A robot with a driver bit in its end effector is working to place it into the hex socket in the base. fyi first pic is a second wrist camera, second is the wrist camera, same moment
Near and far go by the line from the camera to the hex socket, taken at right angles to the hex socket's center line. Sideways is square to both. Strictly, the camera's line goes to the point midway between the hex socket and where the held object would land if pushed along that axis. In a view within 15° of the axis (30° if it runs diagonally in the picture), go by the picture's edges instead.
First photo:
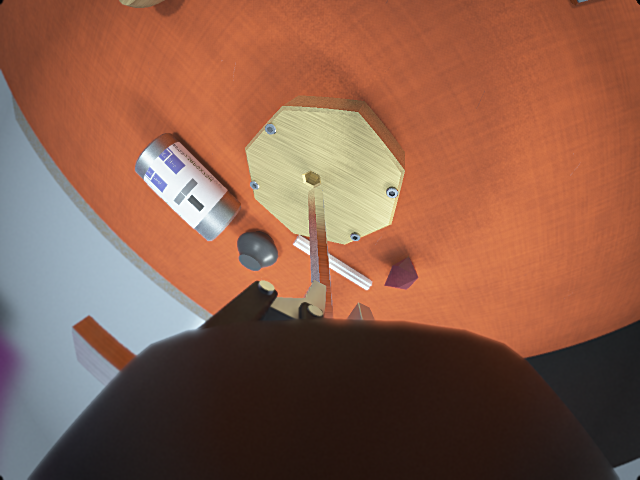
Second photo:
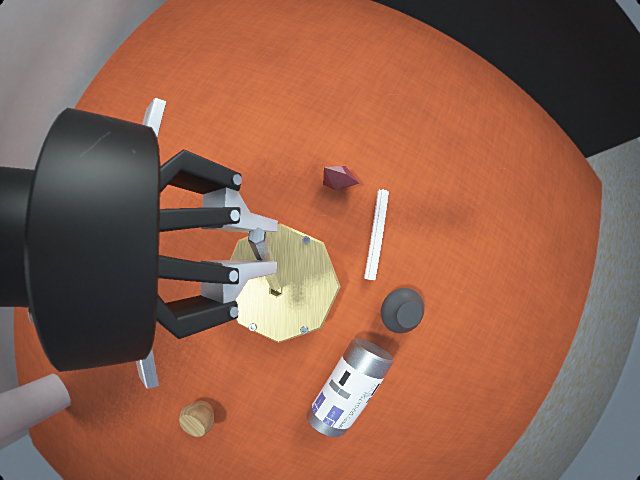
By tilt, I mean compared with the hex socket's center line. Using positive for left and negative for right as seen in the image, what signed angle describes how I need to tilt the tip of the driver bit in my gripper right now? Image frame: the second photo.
-2.3°
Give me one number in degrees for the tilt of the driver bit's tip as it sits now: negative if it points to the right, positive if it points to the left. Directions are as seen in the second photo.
+2.3°
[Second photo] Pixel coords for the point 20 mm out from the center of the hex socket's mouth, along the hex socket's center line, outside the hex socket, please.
(271, 294)
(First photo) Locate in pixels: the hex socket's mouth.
(311, 179)
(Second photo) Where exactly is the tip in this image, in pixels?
(275, 285)
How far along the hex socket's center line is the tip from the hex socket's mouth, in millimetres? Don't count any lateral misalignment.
7.6 mm
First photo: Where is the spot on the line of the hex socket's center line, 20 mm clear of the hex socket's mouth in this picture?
(299, 200)
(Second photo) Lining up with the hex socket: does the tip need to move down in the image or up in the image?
Down
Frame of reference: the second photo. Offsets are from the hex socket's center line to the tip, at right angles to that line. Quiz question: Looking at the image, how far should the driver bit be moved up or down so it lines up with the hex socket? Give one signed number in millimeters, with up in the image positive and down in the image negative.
-5.4 mm
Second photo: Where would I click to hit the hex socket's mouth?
(275, 290)
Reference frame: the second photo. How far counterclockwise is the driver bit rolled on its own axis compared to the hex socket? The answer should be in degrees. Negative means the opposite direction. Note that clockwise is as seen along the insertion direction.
0.3
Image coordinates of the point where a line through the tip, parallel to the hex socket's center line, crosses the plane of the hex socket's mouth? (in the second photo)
(277, 284)
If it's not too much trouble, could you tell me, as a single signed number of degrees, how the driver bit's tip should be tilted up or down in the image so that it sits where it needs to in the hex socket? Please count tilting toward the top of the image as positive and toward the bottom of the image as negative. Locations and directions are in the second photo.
+21.8°
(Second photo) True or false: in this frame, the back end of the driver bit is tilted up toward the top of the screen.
True
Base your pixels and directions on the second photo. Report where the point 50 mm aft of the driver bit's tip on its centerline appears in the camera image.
(266, 262)
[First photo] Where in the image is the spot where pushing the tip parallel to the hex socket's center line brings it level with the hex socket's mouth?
(319, 185)
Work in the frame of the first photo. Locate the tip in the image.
(315, 192)
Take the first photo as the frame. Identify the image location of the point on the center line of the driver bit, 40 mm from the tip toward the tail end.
(319, 257)
